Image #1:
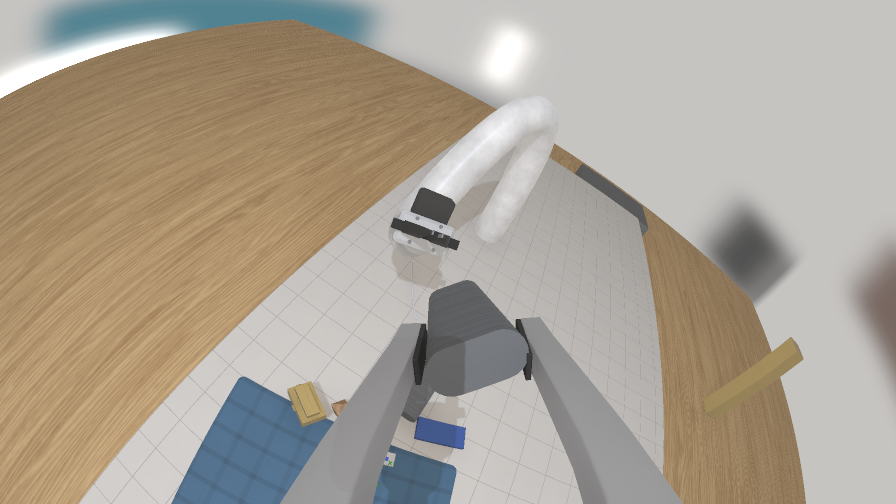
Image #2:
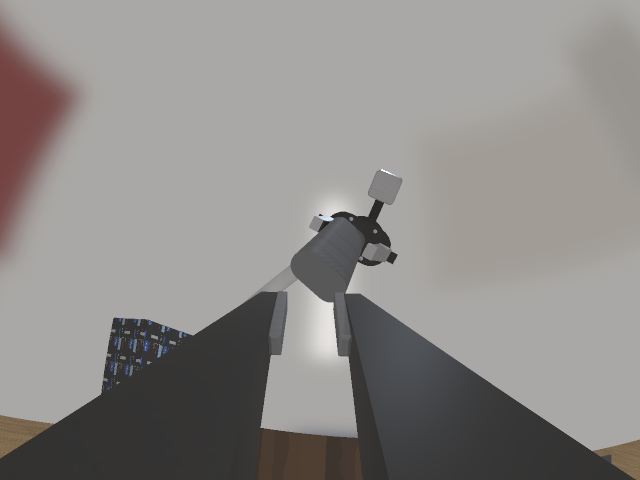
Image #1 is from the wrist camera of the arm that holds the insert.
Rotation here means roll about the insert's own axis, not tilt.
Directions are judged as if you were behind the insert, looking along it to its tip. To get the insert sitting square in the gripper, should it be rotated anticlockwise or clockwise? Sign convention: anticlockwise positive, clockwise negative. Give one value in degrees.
-16
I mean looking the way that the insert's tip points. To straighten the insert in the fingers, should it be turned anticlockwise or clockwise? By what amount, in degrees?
clockwise, 16°
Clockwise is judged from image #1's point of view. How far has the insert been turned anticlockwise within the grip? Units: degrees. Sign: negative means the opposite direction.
16
